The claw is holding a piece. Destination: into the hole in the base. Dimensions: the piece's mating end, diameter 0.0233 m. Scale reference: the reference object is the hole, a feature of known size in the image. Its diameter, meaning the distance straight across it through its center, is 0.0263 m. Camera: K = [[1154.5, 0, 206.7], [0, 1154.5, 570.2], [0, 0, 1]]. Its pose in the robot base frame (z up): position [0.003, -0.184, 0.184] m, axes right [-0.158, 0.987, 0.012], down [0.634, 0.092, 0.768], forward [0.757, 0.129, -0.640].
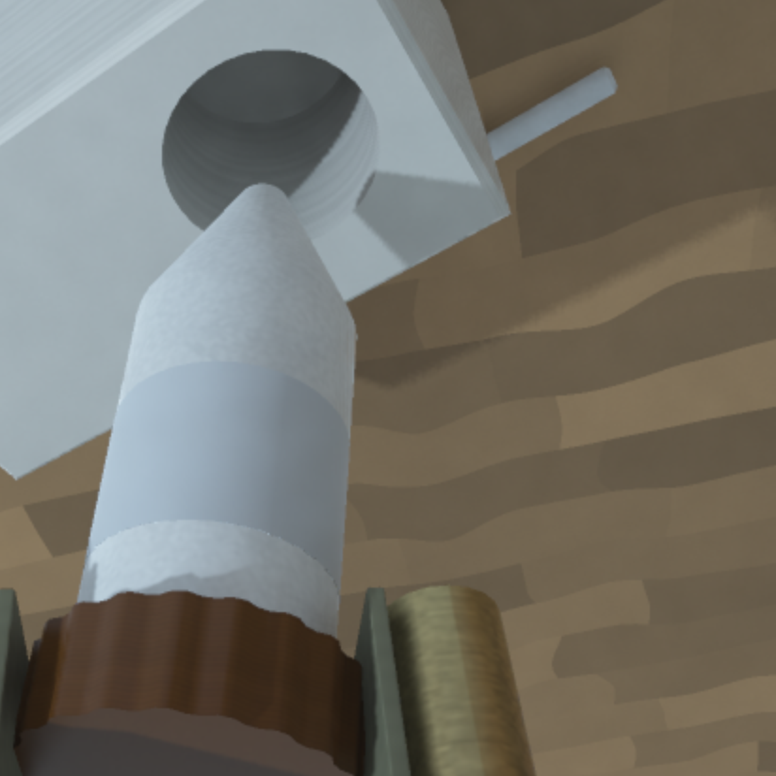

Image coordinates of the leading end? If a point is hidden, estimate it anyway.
(263, 204)

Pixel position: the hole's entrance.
(270, 156)

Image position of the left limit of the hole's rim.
(163, 168)

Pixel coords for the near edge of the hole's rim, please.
(262, 50)

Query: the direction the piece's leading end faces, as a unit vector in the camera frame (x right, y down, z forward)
[0.12, -0.84, 0.53]

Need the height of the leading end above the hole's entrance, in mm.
10 mm

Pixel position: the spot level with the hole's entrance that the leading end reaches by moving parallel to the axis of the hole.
(259, 156)

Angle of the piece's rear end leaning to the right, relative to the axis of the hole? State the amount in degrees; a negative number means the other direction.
-8

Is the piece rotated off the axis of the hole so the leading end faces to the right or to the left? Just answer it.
right

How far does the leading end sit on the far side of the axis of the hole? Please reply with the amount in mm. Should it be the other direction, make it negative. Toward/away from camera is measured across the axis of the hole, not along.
0

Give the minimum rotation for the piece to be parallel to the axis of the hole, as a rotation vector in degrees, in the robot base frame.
[-6, -9, 0]

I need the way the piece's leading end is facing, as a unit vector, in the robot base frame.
[-0.15, 0.11, -0.98]

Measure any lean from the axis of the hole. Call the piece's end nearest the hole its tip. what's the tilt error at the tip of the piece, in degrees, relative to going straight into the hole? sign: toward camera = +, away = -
+7°

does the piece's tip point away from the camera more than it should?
no
